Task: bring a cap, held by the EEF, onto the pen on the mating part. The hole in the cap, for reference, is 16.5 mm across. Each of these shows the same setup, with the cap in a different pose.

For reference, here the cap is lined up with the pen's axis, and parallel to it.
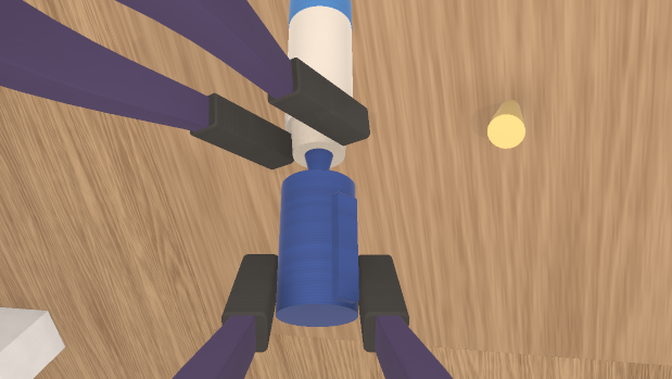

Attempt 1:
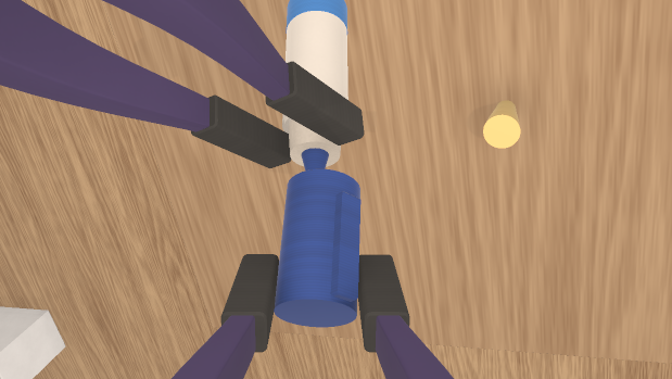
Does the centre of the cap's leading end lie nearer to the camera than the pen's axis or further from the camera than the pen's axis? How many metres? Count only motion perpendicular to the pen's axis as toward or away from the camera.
0.0041 m nearer
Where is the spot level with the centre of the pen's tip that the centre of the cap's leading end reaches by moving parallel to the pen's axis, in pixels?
[324, 166]

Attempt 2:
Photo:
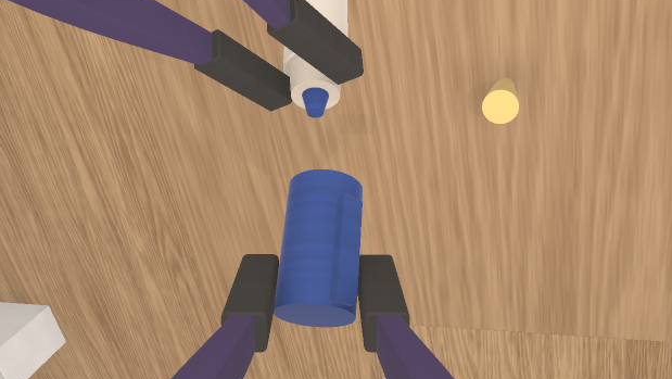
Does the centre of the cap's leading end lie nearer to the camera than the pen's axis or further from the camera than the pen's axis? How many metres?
0.0002 m further
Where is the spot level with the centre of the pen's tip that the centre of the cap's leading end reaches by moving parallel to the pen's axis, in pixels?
[326, 113]
